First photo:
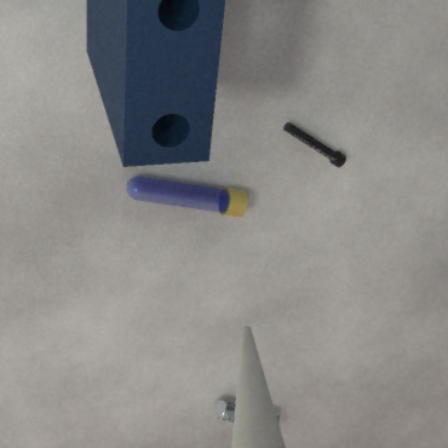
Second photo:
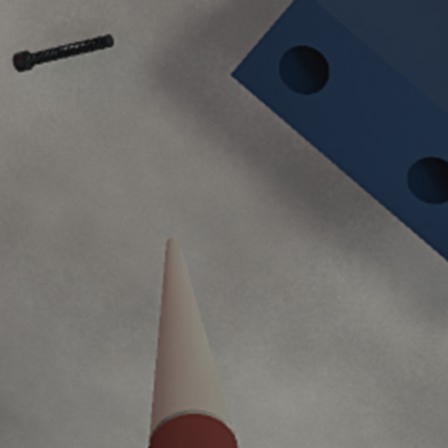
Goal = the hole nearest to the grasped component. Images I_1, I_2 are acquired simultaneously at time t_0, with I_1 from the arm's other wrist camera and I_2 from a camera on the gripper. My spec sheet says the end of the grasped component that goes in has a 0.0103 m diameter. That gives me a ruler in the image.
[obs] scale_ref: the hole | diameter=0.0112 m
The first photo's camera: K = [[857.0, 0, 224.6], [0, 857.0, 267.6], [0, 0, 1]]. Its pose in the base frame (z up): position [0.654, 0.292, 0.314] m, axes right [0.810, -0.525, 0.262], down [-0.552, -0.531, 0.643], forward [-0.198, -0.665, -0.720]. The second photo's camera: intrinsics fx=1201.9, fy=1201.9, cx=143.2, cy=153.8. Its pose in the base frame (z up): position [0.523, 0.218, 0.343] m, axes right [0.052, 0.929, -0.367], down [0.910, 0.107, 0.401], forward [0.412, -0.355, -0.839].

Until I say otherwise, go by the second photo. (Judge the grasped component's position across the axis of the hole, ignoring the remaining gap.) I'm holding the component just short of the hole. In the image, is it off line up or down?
up

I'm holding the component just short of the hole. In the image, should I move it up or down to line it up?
down
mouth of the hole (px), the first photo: (170, 130)
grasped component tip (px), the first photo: (246, 330)
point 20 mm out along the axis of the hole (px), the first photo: (186, 169)
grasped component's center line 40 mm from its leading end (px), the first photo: (256, 435)
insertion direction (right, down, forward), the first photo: [-0.26, -0.64, 0.72]
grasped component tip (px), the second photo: (172, 243)
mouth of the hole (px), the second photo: (304, 70)
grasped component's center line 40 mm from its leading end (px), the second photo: (187, 391)
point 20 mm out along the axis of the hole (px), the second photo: (278, 104)
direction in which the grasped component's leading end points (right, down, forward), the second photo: [-0.02, -0.40, 0.92]
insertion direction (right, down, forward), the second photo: [0.37, -0.40, 0.84]
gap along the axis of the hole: 81.7 mm
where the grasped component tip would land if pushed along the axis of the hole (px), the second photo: (305, 65)
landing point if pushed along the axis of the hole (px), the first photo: (166, 132)

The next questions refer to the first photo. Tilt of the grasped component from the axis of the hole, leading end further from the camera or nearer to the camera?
further

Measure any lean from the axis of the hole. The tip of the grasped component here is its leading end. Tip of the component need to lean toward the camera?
Yes

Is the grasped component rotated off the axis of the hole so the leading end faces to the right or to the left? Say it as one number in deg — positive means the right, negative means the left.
+7.4
